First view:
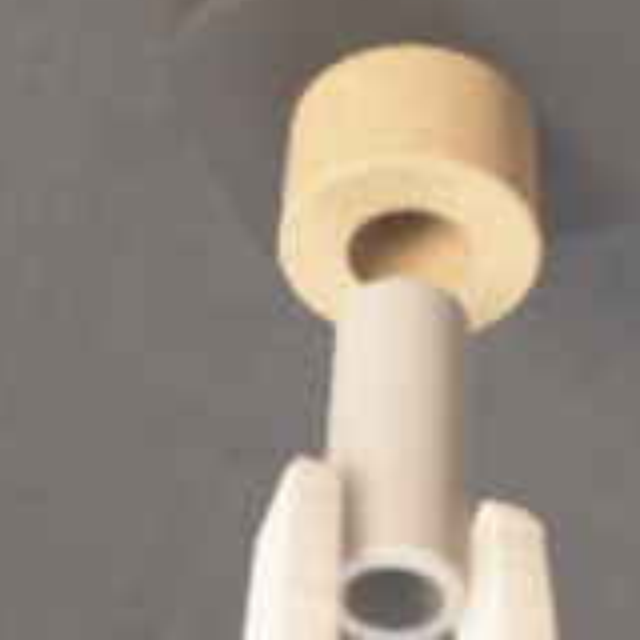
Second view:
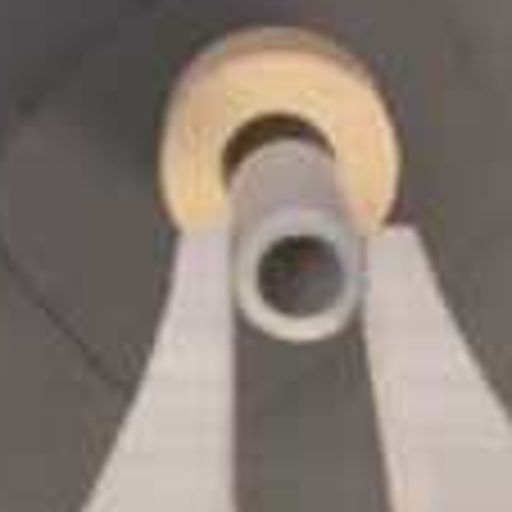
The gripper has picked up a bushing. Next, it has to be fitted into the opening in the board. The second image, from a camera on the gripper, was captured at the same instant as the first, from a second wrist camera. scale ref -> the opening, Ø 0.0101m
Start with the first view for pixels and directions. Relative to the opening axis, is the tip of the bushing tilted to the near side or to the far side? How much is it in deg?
far side, 1°

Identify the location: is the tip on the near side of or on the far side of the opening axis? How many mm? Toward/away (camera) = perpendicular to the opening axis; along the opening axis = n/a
near side, 0.8 mm

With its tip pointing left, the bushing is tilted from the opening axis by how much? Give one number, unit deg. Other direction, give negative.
0

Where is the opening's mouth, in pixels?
x=410, y=255

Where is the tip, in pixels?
x=403, y=325

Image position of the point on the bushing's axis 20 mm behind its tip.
x=394, y=579

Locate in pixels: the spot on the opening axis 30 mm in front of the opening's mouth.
x=401, y=631

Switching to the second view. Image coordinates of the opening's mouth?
x=278, y=169

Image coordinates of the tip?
x=287, y=198

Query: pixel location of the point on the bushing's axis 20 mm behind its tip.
x=299, y=271

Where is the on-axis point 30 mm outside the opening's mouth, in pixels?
x=288, y=270

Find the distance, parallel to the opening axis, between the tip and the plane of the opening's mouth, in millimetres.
7.3 mm

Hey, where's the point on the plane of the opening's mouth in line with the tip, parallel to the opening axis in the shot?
x=285, y=176

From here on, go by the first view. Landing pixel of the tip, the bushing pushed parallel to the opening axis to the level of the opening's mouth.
x=405, y=247
